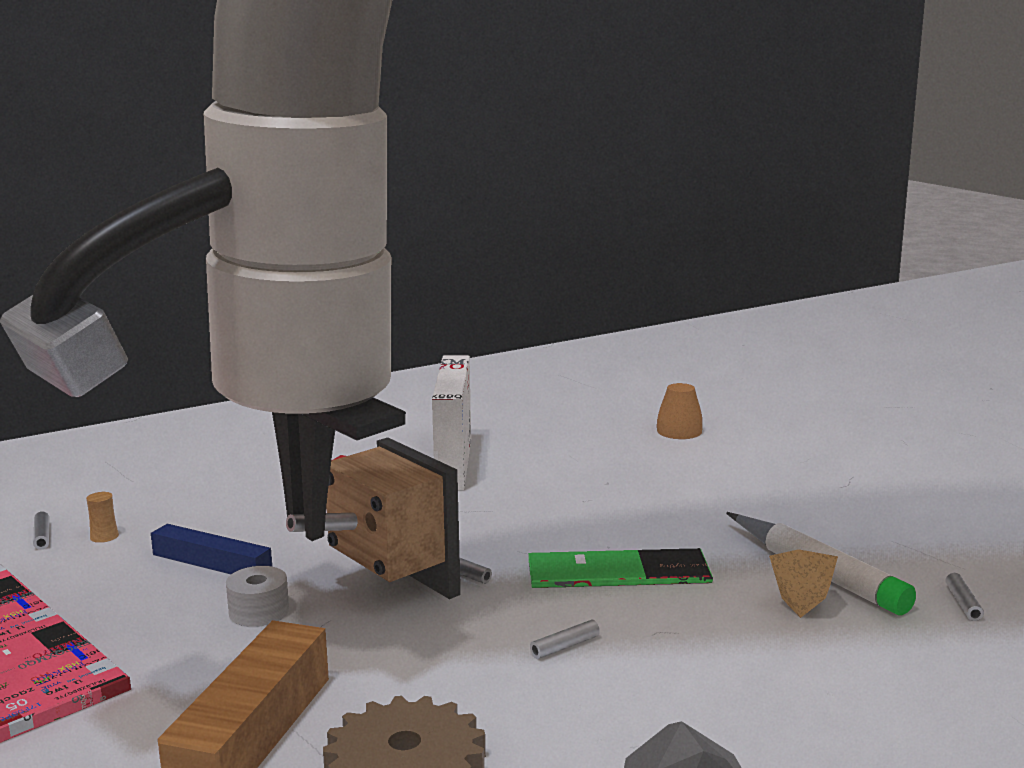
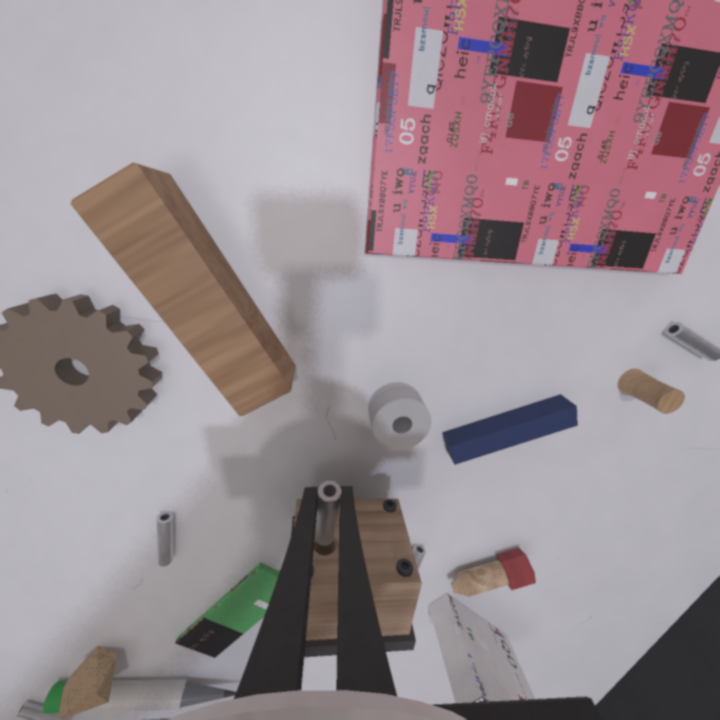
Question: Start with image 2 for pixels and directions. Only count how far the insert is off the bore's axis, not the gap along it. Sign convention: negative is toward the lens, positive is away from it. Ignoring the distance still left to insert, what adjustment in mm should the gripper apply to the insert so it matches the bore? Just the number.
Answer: 3.7

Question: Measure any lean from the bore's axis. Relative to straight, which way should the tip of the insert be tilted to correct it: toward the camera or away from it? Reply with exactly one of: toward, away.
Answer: toward

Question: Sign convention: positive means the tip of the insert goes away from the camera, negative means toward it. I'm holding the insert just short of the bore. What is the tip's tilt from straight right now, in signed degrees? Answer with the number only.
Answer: 16

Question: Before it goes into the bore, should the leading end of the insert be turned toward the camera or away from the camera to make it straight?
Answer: toward
